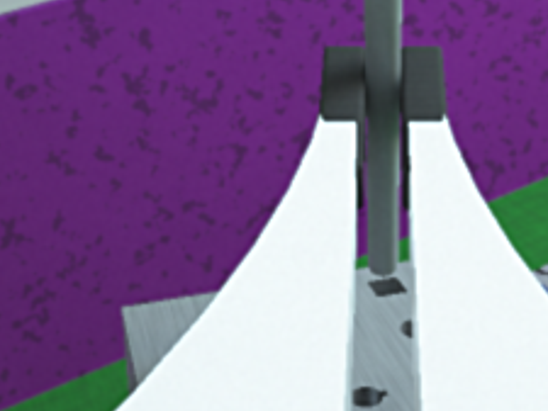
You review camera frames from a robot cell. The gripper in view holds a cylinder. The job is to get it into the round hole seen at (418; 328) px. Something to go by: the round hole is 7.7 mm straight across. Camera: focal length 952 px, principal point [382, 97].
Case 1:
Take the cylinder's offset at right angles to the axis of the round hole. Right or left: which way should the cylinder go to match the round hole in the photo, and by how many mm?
Right, 7.5 mm

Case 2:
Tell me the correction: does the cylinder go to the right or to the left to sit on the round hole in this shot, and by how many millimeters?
To the right, 7.5 millimeters

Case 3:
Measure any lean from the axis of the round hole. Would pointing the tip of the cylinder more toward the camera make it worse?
No

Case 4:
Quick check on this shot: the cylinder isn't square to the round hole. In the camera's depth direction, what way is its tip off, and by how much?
Away from the camera, 22°

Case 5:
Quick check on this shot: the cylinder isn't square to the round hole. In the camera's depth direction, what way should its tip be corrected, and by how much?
Toward the camera, 22°
